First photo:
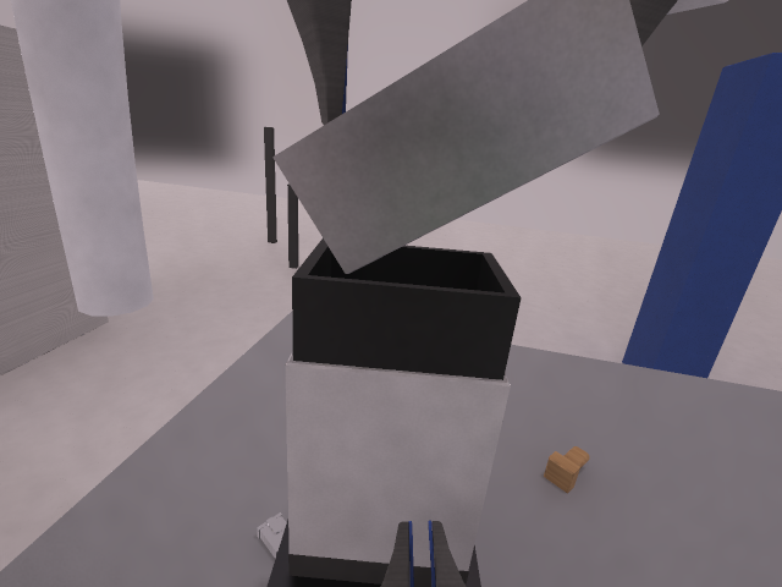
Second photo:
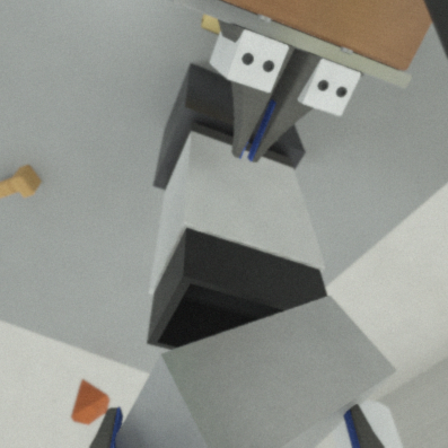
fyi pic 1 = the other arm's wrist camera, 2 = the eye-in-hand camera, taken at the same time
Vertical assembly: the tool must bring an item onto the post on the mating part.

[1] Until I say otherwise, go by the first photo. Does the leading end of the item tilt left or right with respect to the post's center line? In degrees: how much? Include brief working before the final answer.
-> Leading end at (471, 184)
20 mm back along its center line: (431, 95)
If it were straight, that would be at (487, 82)
The difference has a component of 53.5 px left
At about 4.95 px/mm, that's 53.5 / 4.95 = 10.8 mm
Its rear end leans asin(10.8 / 20) = 33° that way, so its leading end points right
Final answer: 33 degrees right
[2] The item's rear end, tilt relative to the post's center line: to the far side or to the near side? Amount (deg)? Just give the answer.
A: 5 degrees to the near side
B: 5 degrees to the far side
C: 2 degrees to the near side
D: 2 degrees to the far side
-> A
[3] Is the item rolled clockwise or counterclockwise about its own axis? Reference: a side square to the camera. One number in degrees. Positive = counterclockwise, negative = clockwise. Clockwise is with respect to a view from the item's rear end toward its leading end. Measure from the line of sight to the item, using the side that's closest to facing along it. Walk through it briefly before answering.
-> Across its leading end, its midline runs from (358, 243) to (603, 115)
Square to the camera, that would run from (359, 241) to (606, 115)
So it's rolled about 4° counterclockwise
Final answer: 4
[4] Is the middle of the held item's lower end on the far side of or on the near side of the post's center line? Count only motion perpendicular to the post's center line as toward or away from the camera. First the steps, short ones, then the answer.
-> The first photo: leading end at (471, 184), post at (406, 263)
The second photo: leading end at (227, 366), post at (238, 332)
Let g be the gap along the axis, d the offset away from the first photo's camera, and s the offset to the right in the first photo
s ≈ 13.5 mm
In the first photo it looks 18.7 mm out along the axis: 0.95 g + 0.3 d - 0.02 s = 18.7
In the second photo it looks -3.5 mm across the axis (right is positive): -0.53 d - 0.85 s = -3.5
Solving: g = 24.7 mm, d = -15.0 mm
Final answer: near side
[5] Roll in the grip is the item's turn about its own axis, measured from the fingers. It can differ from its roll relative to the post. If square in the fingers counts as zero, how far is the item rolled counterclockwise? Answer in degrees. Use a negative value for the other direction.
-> -29
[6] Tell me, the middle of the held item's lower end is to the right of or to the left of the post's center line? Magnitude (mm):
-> 13.5 mm right
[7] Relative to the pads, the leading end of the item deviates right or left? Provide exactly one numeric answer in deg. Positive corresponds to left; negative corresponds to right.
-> -30
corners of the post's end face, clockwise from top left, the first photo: (322, 237), (491, 252), (521, 297), (291, 277)
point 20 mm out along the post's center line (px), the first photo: (414, 190)
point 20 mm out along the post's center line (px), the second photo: (242, 389)
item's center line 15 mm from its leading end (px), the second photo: (260, 420)
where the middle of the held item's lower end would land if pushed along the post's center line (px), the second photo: (224, 294)
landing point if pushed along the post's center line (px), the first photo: (456, 287)
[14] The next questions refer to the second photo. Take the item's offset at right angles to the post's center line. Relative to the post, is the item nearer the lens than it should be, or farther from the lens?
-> Nearer
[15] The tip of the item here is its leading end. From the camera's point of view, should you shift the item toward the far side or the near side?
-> The far side
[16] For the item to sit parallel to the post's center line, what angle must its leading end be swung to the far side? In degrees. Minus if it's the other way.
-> 14
